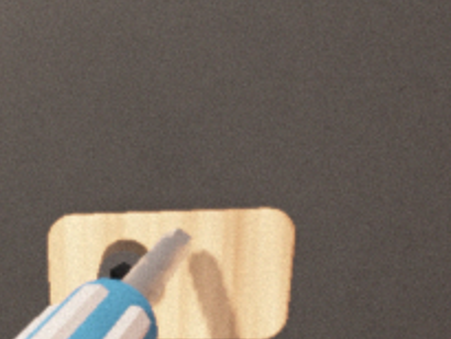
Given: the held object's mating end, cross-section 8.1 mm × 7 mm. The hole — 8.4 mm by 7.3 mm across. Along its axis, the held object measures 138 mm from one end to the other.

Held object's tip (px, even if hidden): (177, 242)
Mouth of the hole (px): (123, 276)
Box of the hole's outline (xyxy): [110, 262, 137, 291]
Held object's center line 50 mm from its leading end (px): (125, 306)
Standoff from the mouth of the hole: 7.1 mm
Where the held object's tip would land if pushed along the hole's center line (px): (177, 234)
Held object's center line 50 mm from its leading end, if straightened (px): (176, 319)
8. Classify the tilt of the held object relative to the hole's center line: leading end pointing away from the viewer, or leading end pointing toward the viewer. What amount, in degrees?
Away, 2.0 degrees
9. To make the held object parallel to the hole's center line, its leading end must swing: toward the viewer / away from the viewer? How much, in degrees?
Toward, 2.0 degrees
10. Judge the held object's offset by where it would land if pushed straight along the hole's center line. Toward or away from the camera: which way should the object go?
Away from the camera
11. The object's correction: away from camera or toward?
Away from the camera.
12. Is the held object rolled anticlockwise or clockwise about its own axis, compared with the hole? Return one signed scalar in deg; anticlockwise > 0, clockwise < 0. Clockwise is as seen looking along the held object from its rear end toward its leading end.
-5.1
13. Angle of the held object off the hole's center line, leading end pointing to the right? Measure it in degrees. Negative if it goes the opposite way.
+11.8
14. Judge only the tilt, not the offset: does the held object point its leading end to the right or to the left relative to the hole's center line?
Right
